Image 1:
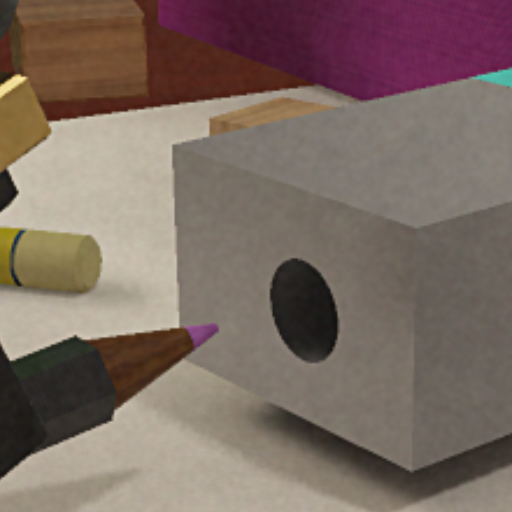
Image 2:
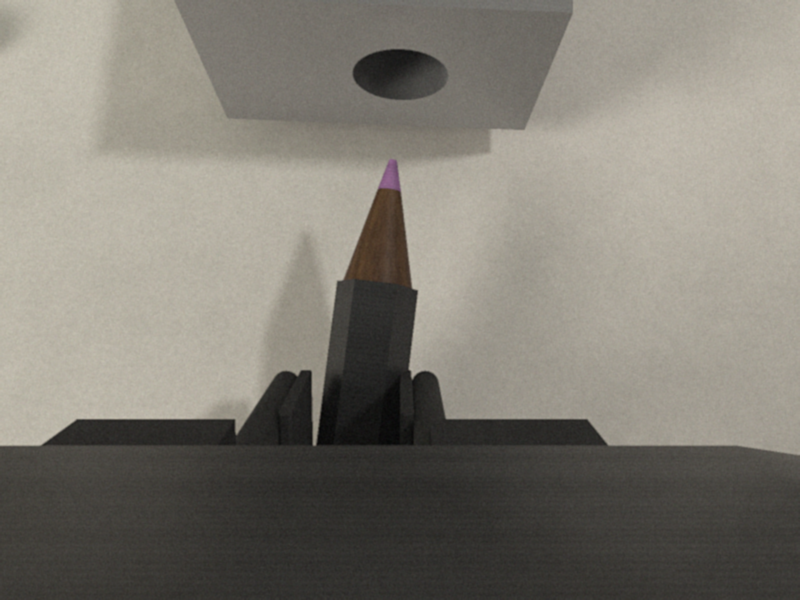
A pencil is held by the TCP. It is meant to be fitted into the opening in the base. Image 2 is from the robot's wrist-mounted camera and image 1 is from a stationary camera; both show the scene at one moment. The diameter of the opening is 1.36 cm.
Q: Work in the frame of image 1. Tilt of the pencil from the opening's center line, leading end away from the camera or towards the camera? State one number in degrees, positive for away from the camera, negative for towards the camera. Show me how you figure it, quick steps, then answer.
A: If it were straight, the pencil would be seen about 57° from end-on
It's seen about 65° from end-on
Its tail end leans 65 - 57 = 8° away from the camera, so its leading end points towards the camera
So: -8
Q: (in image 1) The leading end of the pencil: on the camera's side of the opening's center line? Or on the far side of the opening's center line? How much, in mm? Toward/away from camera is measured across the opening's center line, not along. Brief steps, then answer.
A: Image 1: leading end at (216, 327), opening at (303, 311)
Image 2: leading end at (393, 160), opening at (400, 76)
Let g be the gap along the axis, d the offset away from image 1's camera, and s the offset downward in image 1
s ≈ -1.2 mm
In image 1 it looks 10.8 mm out along the axis: 0.81 g + 0.59 d = 10.8
In image 2 it looks -0.6 mm across the axis (right is positive): -0.9 d + 0.44 s = -0.6
Solving: g = 13.3 mm, d = 0.1 mm
So: 0.1 mm to the far side
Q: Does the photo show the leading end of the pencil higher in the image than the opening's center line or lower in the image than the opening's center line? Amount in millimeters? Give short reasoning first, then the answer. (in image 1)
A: Leading end at (216, 327), opening at (303, 311)
Gap along the axis ≈ 13.3 mm
Pushed straight in, it lands at (300, 302)
Its miss has a component of 9.3 px up in the image
Scale that way ≈ 7.92 px/mm
Offset = 9.3 / 7.92 = 1.2 mm
So: 1.2 mm higher
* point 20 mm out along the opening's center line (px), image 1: (174, 350)
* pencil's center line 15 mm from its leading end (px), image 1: (110, 371)
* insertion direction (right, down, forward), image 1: [0.80, -0.27, 0.54]
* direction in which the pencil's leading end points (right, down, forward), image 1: [0.83, -0.37, 0.42]
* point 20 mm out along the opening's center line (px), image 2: (395, 209)
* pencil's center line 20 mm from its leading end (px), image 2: (375, 305)
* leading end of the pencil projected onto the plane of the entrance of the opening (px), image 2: (396, 72)
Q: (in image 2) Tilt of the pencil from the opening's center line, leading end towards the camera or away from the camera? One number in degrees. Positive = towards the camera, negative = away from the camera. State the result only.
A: 8
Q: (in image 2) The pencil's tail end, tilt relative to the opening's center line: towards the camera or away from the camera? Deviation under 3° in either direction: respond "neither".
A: away
